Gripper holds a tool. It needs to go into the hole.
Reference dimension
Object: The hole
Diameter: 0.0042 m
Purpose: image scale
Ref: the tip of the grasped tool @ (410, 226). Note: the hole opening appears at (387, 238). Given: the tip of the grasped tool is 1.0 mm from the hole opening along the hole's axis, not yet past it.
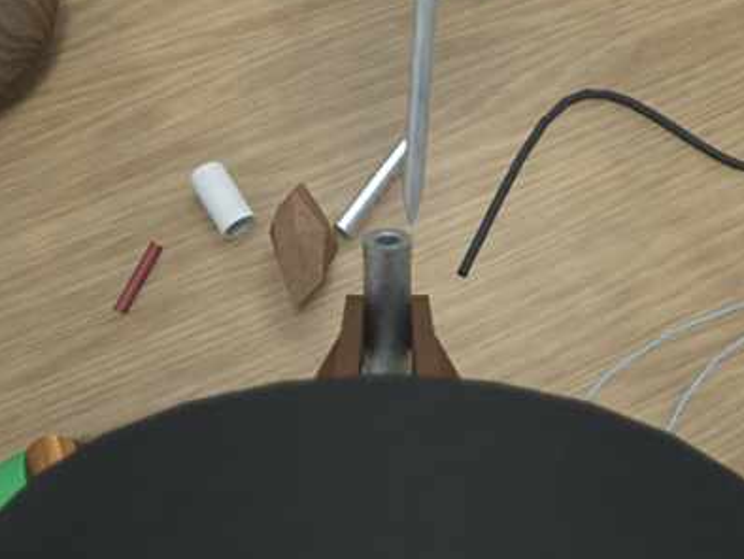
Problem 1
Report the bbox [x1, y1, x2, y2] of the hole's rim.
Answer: [374, 233, 400, 244]

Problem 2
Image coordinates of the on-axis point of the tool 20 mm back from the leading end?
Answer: (419, 100)

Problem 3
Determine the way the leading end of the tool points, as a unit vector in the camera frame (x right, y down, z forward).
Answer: [-0.05, 0.91, 0.40]

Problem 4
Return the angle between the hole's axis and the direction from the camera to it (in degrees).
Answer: 64

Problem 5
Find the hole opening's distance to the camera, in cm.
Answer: 11.4 cm

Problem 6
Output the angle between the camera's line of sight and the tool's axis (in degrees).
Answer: 70

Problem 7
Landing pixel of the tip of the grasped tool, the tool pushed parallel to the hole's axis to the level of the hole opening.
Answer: (410, 231)

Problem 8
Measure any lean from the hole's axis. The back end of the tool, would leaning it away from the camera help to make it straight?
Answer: No

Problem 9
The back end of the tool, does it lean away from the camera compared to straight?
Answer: Yes

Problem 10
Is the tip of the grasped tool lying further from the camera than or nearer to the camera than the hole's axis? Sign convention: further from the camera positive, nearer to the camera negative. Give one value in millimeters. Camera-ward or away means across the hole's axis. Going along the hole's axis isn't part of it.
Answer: +2.7

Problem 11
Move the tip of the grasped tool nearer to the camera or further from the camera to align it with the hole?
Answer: Nearer

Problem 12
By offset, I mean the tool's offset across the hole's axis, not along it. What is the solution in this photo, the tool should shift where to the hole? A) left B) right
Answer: A

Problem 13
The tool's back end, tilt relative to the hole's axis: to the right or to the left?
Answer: Right

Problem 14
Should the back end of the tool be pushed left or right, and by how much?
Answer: Left, 3°
